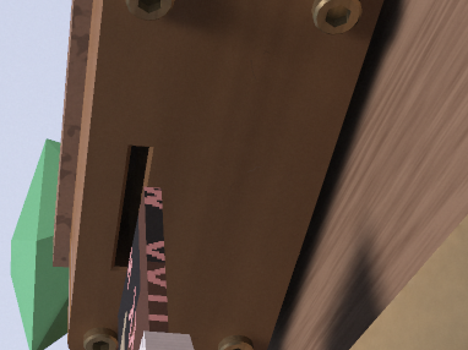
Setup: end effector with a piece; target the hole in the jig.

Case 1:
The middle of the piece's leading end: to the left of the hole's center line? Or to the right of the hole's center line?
Right
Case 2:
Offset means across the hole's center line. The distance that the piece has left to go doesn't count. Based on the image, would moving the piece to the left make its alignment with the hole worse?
No
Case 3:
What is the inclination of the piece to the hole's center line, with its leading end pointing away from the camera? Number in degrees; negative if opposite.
0
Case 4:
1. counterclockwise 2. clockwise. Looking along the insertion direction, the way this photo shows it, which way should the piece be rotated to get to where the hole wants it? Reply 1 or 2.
1
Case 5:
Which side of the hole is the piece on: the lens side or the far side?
the lens side
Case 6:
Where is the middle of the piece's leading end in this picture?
[138, 254]
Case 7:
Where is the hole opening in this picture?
[130, 212]
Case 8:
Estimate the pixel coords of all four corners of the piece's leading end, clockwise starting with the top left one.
[144, 185], [161, 187], [133, 315], [117, 314]
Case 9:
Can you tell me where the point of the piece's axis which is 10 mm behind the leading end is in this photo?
[139, 313]
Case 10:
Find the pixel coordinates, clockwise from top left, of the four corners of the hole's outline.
[131, 148], [149, 149], [129, 269], [114, 268]
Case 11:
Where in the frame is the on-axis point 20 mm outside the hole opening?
[133, 316]
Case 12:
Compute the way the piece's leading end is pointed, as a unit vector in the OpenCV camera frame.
[0.00, -0.79, 0.61]
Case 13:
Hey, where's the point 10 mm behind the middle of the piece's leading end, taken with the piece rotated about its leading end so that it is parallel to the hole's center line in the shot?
[139, 313]
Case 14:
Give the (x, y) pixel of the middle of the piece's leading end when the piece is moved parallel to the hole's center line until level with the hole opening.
[135, 159]
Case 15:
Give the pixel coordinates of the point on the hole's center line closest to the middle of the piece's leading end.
[133, 306]
